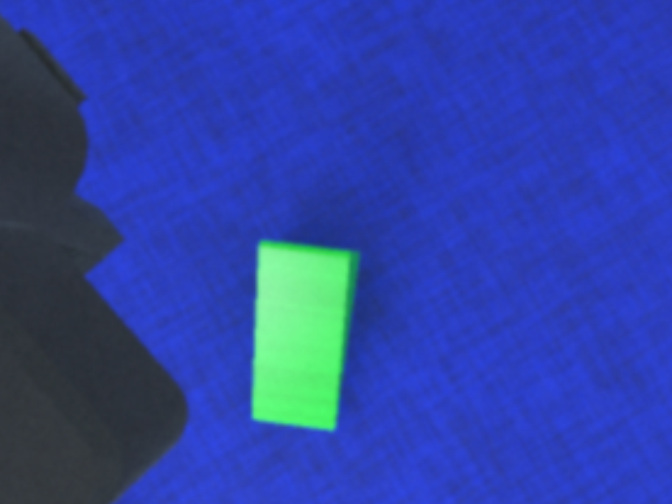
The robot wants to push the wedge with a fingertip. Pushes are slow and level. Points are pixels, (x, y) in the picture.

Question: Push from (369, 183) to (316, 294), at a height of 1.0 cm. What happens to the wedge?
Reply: It slides along with almost no turn.
